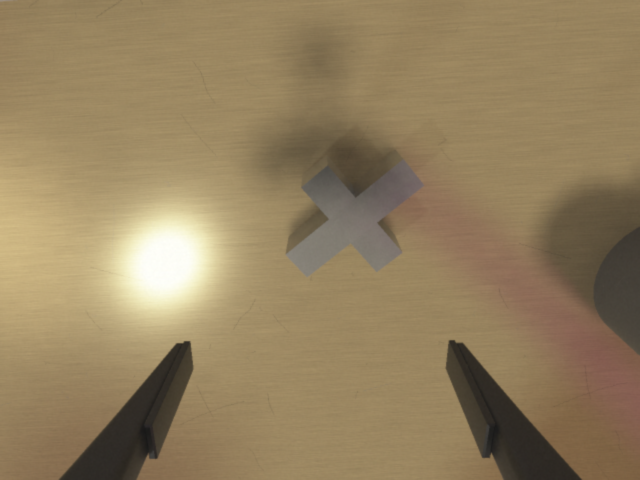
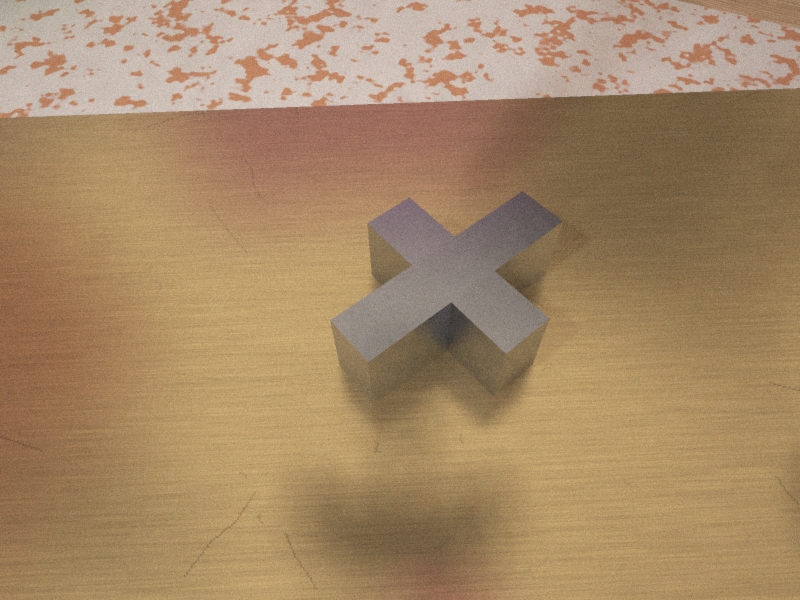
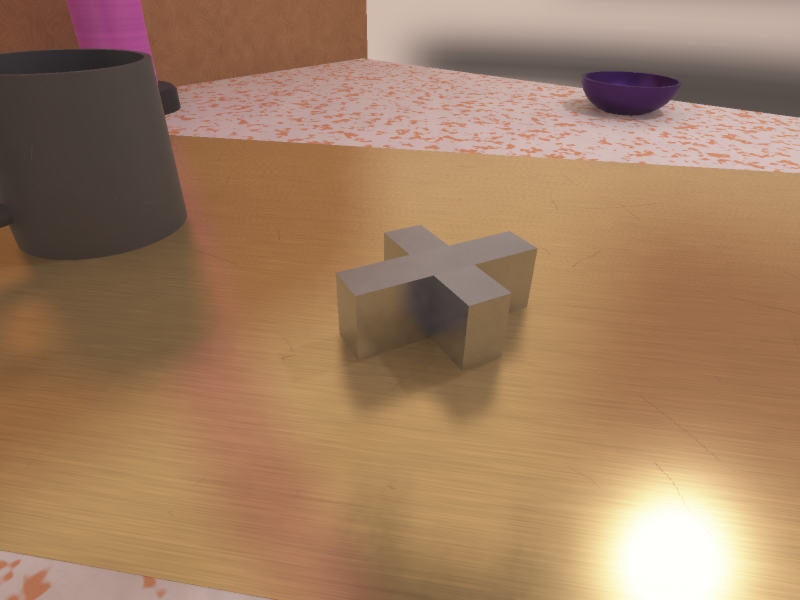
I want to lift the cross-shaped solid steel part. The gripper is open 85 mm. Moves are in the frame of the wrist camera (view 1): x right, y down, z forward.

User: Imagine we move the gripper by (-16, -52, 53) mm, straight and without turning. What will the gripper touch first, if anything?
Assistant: Nothing

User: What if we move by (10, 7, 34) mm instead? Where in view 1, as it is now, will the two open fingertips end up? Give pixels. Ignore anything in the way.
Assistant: (240, 351) and (450, 350)

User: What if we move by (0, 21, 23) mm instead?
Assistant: (208, 394) and (430, 393)

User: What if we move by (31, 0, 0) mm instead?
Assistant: (285, 354) and (539, 354)

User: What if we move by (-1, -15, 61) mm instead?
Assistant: (225, 289) and (410, 289)

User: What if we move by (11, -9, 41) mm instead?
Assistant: (245, 309) and (447, 308)

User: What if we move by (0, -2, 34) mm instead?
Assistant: (214, 329) and (424, 329)

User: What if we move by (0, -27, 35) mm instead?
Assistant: (215, 267) and (423, 267)
